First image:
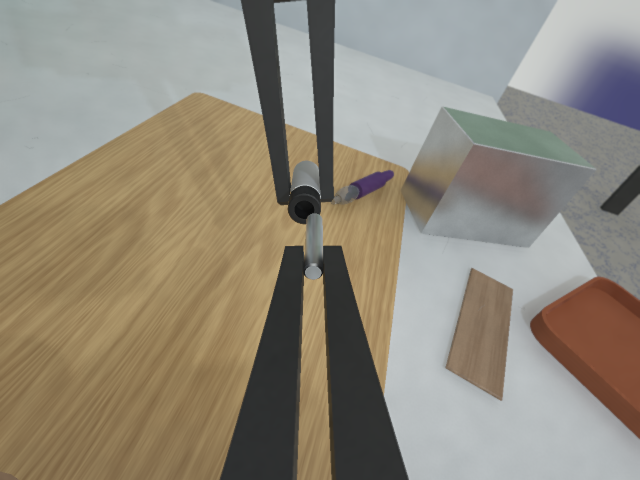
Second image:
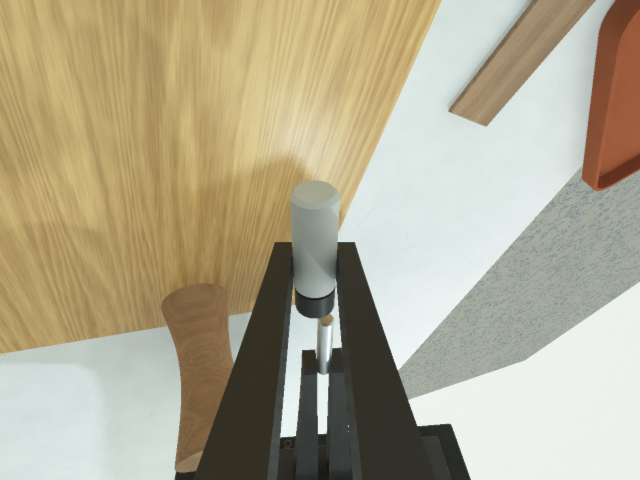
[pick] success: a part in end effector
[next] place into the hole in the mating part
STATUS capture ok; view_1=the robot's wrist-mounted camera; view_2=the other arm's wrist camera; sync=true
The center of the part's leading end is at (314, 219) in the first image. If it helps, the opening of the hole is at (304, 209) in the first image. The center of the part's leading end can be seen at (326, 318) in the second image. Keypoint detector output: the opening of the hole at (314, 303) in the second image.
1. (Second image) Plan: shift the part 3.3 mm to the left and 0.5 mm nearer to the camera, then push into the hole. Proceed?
Yes. It's already straight, so go ahead.

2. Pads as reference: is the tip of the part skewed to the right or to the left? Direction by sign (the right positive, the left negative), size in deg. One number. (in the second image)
1

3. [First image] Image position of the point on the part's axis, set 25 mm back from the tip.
(313, 264)

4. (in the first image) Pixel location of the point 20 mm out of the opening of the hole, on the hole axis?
(302, 238)

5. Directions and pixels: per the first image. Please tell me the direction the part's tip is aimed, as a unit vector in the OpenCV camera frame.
[0.01, -0.51, 0.86]

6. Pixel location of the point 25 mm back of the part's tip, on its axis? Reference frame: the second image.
(323, 363)

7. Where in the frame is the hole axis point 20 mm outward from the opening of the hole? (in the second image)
(314, 345)

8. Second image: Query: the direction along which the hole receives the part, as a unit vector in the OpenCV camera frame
[0.00, -0.76, -0.64]

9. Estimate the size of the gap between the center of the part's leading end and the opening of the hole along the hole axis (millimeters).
7.2 mm

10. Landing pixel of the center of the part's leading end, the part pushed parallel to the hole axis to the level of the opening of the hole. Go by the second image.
(326, 302)

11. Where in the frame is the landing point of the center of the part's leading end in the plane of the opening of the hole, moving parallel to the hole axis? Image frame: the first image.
(314, 210)
